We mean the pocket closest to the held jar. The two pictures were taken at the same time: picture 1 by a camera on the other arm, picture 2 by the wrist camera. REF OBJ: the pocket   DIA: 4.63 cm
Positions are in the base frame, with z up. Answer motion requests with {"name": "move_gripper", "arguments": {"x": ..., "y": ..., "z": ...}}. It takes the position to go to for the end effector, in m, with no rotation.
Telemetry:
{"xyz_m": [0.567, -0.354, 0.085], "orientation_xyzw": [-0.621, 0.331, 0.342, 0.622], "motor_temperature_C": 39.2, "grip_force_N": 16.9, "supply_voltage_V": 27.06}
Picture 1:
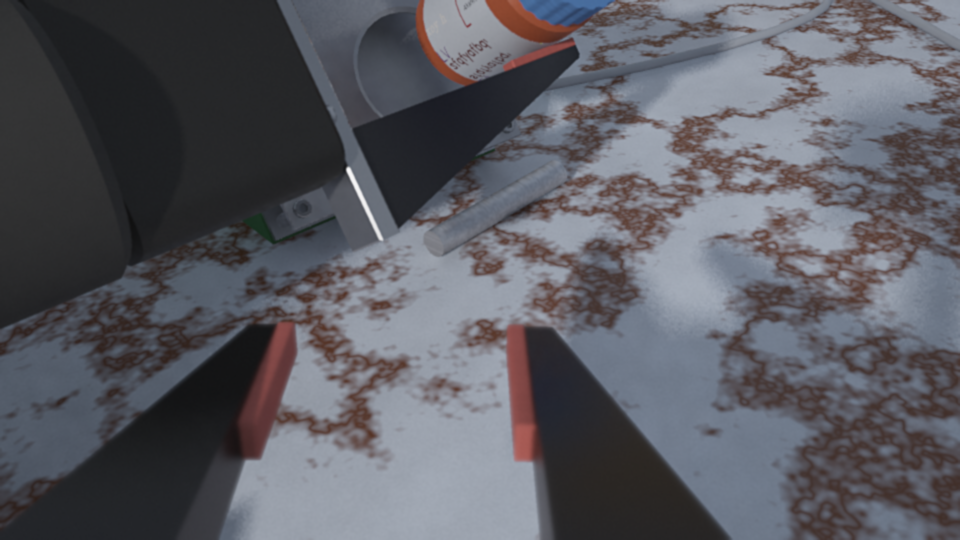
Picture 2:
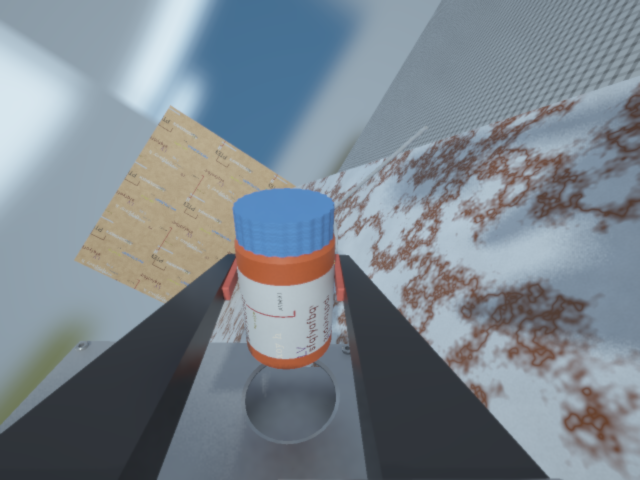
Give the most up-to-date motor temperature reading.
39.2 C

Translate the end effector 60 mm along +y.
{"name": "move_gripper", "arguments": {"x": 0.567, "y": -0.294, "z": 0.085}}
